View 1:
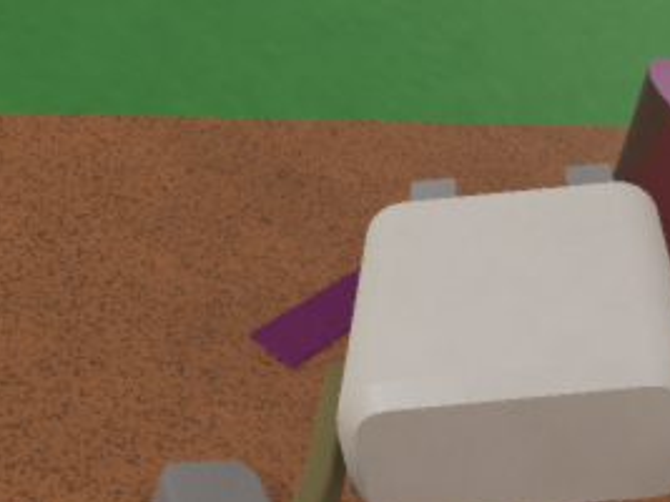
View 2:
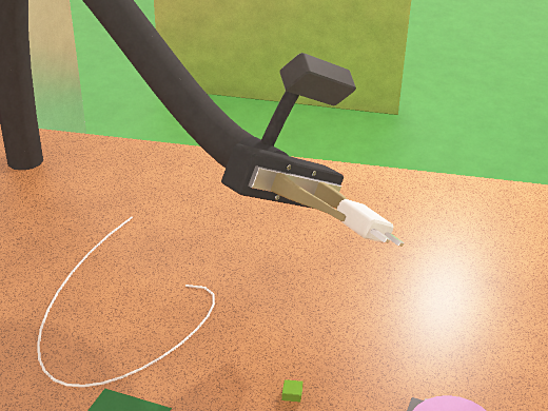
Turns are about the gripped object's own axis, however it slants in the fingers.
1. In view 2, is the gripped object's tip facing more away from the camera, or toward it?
toward

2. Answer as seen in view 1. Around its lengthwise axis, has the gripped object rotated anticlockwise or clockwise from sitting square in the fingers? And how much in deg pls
anticlockwise, 4°
